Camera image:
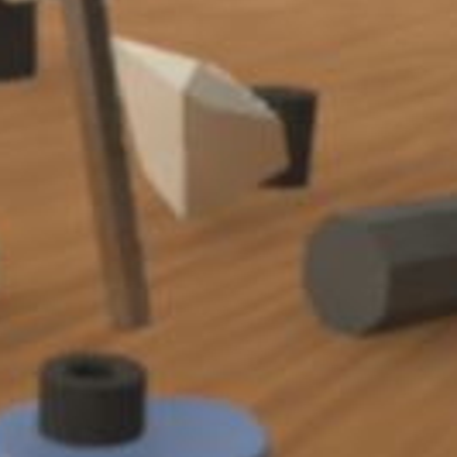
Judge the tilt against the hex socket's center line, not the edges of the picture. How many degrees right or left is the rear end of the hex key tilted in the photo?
10° left.

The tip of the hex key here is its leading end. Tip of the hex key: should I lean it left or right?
Left.

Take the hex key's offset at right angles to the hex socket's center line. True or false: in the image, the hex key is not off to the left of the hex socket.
True

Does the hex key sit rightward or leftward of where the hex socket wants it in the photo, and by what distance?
Rightward, 5.9 mm
